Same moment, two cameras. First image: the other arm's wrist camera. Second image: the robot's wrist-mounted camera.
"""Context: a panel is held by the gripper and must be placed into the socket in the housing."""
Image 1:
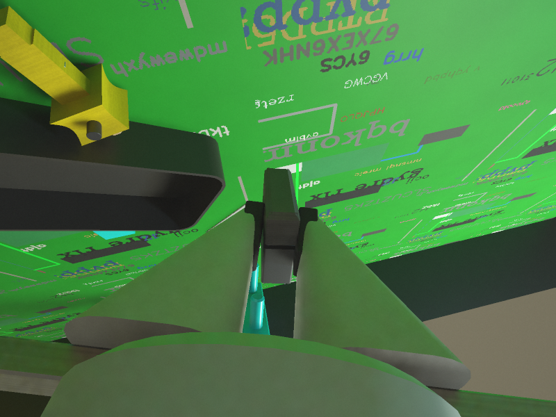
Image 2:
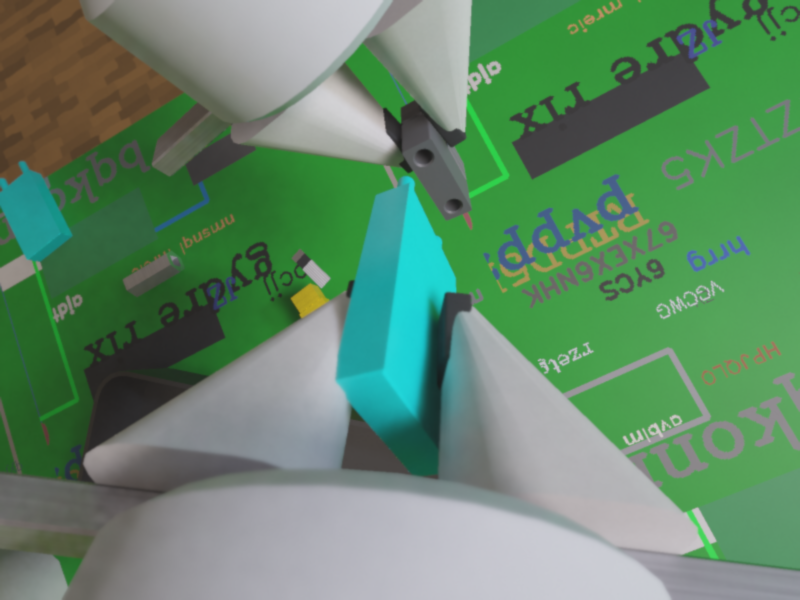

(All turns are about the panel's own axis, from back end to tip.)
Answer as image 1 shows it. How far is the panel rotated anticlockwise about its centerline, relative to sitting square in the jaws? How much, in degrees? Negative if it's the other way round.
-30

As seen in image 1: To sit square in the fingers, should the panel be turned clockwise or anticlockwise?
Anticlockwise

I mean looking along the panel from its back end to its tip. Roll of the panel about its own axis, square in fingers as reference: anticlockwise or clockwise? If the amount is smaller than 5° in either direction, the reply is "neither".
Anticlockwise

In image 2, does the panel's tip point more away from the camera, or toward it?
Away
